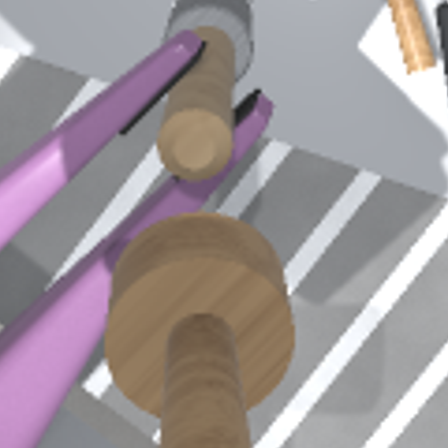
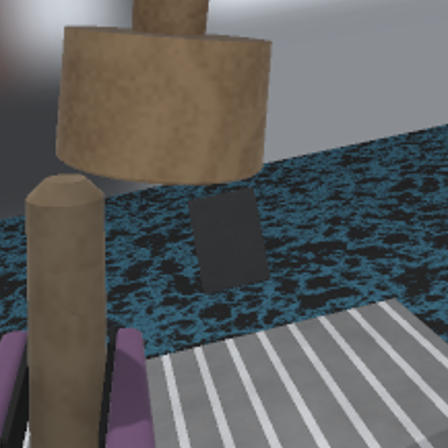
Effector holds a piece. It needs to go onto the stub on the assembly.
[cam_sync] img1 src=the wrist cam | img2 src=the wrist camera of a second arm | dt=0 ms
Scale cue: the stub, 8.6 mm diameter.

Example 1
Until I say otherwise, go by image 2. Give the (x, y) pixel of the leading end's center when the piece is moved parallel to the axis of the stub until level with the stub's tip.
(160, 201)
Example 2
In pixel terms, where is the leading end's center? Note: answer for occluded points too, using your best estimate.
(159, 158)
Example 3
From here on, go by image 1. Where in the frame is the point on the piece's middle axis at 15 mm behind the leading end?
(201, 357)
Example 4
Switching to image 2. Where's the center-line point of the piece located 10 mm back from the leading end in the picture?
(167, 54)
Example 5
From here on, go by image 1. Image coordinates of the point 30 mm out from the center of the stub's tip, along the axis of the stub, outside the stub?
(181, 243)
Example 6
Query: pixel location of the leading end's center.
(198, 290)
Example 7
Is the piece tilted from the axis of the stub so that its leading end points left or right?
Left
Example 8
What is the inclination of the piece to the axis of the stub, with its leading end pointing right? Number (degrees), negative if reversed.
-3
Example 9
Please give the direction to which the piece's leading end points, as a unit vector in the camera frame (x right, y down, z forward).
[-0.18, -0.33, 0.93]
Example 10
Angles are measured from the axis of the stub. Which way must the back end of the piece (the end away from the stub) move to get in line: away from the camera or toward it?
Toward it
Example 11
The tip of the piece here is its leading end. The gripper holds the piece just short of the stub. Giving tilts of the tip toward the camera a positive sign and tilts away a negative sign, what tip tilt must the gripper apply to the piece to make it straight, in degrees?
-4°
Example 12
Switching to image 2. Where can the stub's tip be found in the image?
(65, 178)
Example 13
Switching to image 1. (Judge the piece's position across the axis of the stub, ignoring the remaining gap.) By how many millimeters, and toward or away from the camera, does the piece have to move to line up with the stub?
15 mm toward the camera.
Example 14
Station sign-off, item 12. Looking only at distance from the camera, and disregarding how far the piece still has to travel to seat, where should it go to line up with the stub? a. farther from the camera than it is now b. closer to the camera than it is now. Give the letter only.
b
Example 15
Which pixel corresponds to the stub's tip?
(194, 150)
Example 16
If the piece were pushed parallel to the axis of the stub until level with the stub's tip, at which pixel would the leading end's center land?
(200, 276)
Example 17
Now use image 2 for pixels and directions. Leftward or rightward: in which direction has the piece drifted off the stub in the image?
Rightward
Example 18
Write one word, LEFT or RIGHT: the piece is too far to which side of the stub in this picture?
RIGHT
